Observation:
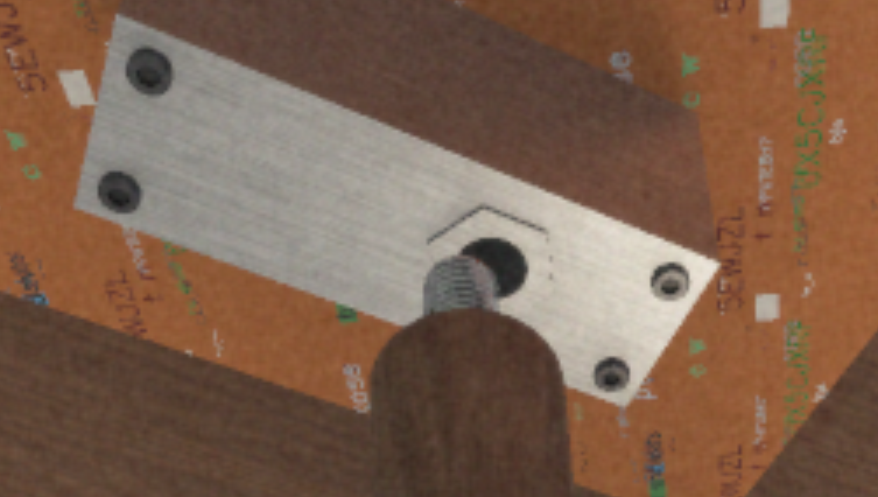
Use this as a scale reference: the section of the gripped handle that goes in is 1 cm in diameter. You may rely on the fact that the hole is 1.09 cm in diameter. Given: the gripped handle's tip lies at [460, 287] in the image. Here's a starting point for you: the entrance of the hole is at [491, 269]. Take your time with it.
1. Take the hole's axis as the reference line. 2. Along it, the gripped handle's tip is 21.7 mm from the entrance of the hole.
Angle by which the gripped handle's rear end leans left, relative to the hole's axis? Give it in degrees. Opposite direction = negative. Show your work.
Tip at [460, 287]
30 mm back along its center line: [469, 430]
If it were straight, that would be at [455, 442]
The difference has a component of 14.1 px right
At about 8.45 px/mm, that's 14.1 / 8.45 = 1.7 mm
Its rear end leans asin(1.7 / 30) = 3° that way, so its tip points left
Answer: -3
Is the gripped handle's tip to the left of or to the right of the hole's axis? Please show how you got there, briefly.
Tip at [460, 287], hole at [491, 269]
Gap along the axis ≈ 21.7 mm
Pushed straight in, it lands at [463, 192]
Its miss has a component of 29.5 px left
Scale that way ≈ 6.91 px/mm
Offset = 29.5 / 6.91 = 4.3 mm
Answer: Left
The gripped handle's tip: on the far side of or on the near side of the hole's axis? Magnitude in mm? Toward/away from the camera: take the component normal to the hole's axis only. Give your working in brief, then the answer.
Tip at [460, 287], hole at [491, 269]
Gap along the axis ≈ 21.7 mm
Pushed straight in, it lands at [463, 192]
Its miss has a component of 76.1 px to the near side
Scale that way ≈ 6.06 px/mm
Offset = 76.1 / 6.06 = 12.6 mm
Answer: 12.6 mm to the near side
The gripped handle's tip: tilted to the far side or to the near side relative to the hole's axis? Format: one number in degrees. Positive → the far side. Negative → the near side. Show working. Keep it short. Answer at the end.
If it were straight, the gripped handle would be seen about 36° from end-on
It's seen about 33° from end-on
Its rear end leans 36 - 33 = 3° to the near side, so its tip points to the far side
Answer: 3
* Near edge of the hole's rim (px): [492, 237]
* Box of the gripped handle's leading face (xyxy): [423, 254, 496, 318]
